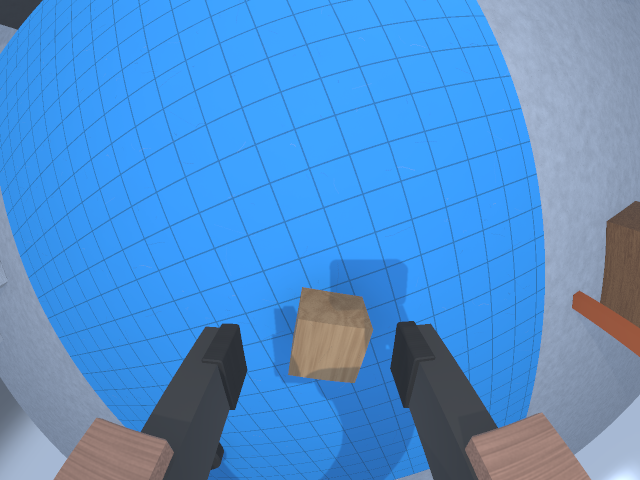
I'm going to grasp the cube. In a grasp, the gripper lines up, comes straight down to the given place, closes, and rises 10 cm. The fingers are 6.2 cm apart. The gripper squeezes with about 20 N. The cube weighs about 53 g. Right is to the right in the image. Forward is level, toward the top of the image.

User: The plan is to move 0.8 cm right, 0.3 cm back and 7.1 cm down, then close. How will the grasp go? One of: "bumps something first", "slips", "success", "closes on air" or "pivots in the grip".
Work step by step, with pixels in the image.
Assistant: Open fingertips: [283, 285] and [378, 284]
Their height above the table: 1.8 cm
Way in: clear.
The fingers overlap it by 2.6 cm from their tips.
They meet a corner or a slope.
That's too steep for friction to hold.
Answer: slips

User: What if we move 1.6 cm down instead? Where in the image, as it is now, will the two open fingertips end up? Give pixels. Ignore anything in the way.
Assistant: [251, 328] and [385, 327]

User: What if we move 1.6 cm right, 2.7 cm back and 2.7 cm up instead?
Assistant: [280, 442] and [434, 430]

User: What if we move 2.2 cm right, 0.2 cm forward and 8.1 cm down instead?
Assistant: [303, 273] and [394, 271]

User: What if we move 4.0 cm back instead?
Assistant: [255, 409] and [381, 408]

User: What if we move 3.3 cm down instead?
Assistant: [258, 310] and [377, 309]

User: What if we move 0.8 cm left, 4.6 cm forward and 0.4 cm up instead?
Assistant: [207, 246] and [388, 243]

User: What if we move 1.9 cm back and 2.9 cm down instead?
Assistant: [260, 345] and [376, 344]

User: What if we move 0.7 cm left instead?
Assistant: [228, 347] and [377, 348]
